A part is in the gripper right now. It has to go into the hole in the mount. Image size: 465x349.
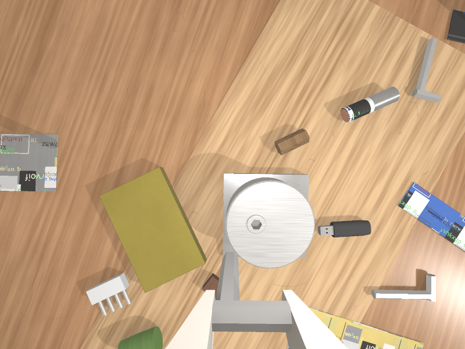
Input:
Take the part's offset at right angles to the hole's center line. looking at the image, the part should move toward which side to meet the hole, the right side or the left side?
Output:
the right side

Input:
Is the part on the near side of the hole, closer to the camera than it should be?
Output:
Yes

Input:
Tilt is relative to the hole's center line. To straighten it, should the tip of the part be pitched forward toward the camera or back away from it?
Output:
The tip should be pitched forward toward the camera.

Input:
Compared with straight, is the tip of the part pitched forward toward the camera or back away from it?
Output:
The tip is pitched back away from the camera.

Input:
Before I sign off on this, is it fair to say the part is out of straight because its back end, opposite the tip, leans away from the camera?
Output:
No
